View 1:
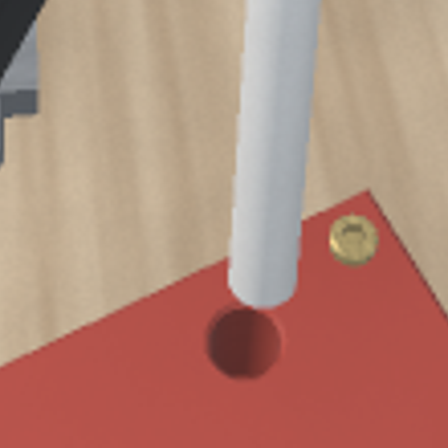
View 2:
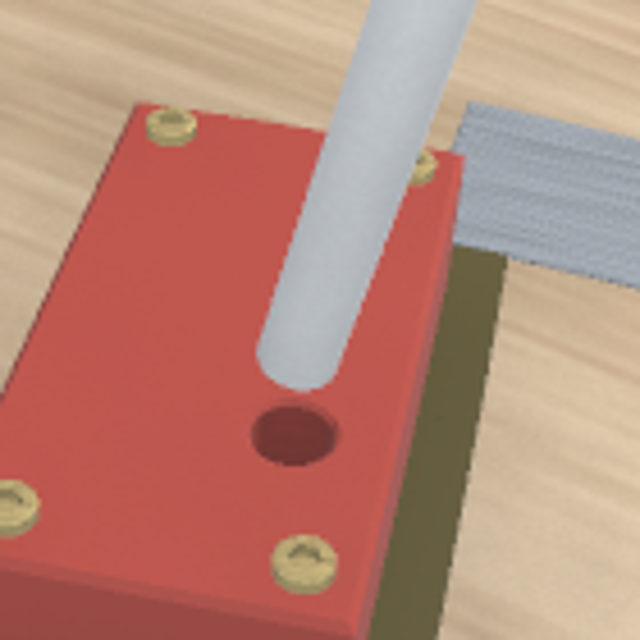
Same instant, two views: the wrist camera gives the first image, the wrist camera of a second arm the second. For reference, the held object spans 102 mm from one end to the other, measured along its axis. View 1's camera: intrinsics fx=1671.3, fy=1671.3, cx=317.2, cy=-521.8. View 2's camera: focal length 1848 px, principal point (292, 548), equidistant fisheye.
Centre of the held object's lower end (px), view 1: (262, 279)
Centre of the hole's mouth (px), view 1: (245, 340)
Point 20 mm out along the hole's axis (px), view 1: (256, 234)
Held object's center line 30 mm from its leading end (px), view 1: (279, 51)
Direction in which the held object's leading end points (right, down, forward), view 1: [-0.07, 0.92, 0.38]
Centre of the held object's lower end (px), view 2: (297, 357)
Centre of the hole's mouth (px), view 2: (292, 431)
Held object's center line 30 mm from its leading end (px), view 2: (385, 109)
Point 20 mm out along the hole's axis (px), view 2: (305, 263)
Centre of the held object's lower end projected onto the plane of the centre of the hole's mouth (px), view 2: (290, 442)
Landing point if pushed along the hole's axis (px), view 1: (256, 333)
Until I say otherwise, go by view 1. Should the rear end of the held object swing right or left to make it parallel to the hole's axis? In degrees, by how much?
Right, 1°
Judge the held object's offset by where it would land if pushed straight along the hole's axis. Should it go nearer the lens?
Yes
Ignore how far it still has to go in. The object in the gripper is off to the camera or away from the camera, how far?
Away from the camera, 1 mm.
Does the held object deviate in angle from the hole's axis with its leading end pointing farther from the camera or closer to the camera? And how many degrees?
Closer, 12°
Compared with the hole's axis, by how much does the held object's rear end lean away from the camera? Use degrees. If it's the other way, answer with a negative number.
12
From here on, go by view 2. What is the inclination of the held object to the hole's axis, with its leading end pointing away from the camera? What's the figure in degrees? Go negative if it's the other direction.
7
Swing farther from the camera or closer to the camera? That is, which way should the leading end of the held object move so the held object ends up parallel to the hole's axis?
Closer
